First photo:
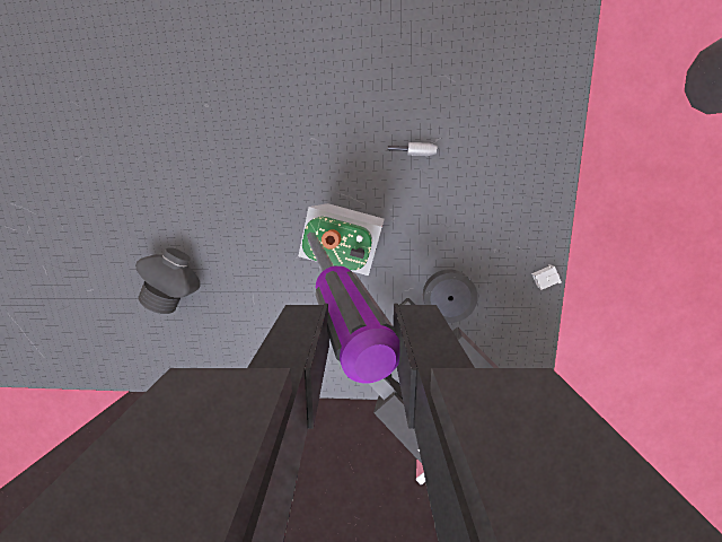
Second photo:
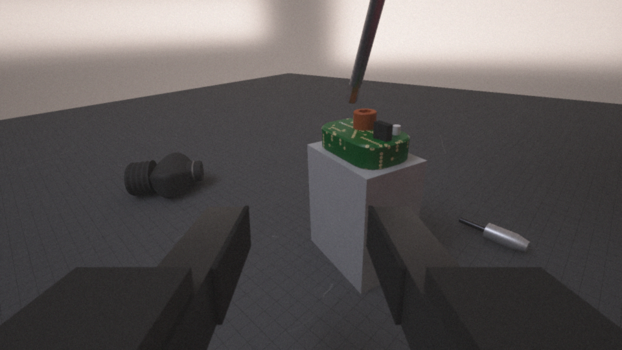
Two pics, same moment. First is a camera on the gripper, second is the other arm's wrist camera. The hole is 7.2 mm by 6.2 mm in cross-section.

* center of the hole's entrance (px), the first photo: (330, 240)
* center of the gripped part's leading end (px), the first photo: (311, 236)
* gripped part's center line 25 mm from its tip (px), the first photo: (316, 246)
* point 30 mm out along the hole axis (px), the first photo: (320, 247)
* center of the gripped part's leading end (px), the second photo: (351, 101)
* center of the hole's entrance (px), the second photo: (365, 111)
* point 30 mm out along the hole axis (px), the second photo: (367, 49)
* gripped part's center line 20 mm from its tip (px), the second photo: (360, 67)
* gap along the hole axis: 3.2 mm
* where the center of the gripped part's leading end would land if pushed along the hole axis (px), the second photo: (350, 106)
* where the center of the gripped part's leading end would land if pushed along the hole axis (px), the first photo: (312, 235)
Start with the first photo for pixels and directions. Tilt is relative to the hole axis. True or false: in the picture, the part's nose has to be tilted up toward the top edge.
False
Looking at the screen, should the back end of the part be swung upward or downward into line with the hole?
upward
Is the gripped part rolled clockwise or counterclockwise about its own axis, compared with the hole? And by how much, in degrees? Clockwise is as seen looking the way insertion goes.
Hard to tell from this view: probably between 9 deg clockwise and 19 deg counterclockwise. I'd look again from closer, or from another side.
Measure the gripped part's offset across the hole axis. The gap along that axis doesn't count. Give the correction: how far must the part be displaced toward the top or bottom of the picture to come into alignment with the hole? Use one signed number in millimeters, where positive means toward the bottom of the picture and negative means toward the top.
+2.9 mm
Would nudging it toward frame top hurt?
Yes
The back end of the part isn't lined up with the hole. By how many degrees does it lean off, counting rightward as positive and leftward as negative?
+21°
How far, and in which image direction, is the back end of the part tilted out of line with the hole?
21° to the right
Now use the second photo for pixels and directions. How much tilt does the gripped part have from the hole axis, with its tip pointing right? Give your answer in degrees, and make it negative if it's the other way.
-12
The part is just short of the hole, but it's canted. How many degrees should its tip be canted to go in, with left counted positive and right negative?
-12°
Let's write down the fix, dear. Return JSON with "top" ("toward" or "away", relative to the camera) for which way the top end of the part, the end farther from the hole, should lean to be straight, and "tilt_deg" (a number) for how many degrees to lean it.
{"top": "away", "tilt_deg": 18}
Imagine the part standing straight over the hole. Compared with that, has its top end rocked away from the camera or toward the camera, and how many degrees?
Toward the camera, 18 degrees.
